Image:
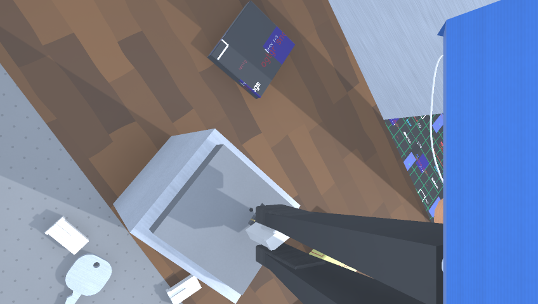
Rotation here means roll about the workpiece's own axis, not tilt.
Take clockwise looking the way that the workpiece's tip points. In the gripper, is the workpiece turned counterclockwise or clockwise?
counterclockwise
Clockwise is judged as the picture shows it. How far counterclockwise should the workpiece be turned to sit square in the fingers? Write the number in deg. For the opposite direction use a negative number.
-30
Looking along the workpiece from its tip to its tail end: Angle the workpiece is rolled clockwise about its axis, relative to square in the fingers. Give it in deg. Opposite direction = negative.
30
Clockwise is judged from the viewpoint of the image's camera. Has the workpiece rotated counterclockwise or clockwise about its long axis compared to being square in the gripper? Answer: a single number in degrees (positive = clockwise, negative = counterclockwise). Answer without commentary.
-30
